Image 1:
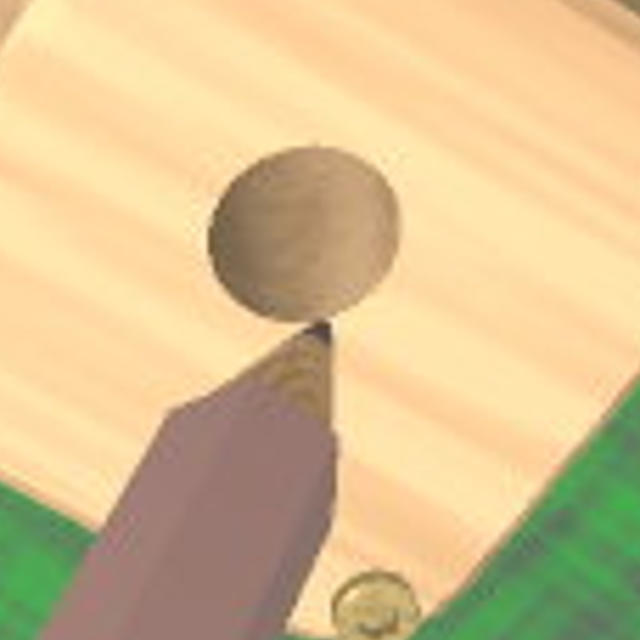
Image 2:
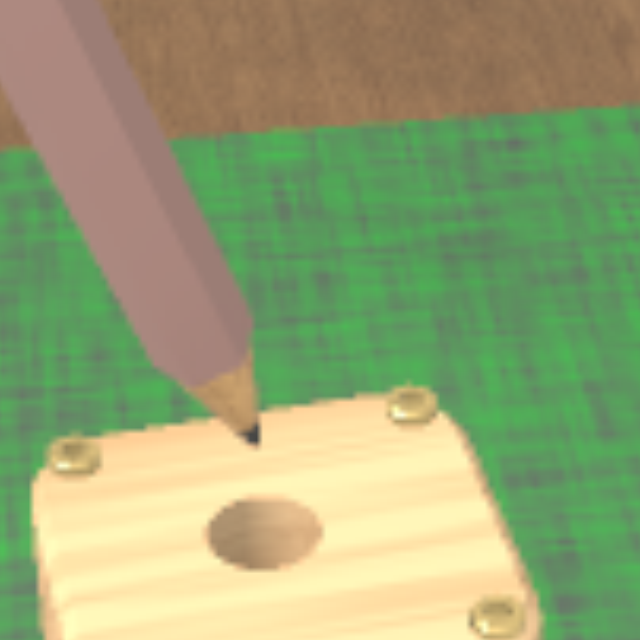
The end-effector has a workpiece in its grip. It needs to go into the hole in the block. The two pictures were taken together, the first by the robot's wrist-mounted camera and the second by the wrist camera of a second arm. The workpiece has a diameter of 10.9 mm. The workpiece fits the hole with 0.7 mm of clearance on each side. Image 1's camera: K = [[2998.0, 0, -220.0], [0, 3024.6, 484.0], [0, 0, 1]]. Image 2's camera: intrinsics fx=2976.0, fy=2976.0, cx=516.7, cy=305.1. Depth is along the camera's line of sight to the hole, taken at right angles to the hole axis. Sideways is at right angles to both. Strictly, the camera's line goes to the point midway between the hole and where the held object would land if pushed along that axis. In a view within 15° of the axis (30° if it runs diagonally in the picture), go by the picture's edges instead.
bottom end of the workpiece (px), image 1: (323, 326)
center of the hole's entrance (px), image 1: (304, 235)
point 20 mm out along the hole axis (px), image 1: (357, 385)
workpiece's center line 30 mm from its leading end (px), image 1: (193, 579)
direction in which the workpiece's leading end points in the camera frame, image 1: [0.37, -0.47, 0.80]
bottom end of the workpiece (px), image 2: (255, 443)
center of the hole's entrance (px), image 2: (264, 532)
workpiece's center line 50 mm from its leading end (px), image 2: (95, 132)
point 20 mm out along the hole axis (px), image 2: (259, 382)
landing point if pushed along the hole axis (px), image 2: (258, 536)
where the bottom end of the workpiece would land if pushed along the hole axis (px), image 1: (292, 236)
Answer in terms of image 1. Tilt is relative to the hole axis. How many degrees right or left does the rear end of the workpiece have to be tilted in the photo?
20° right.
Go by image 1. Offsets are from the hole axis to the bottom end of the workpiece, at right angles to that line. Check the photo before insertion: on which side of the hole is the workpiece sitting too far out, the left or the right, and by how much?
The left, 0.8 mm
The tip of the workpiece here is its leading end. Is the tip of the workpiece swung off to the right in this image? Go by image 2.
Yes.
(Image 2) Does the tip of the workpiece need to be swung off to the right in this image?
No.
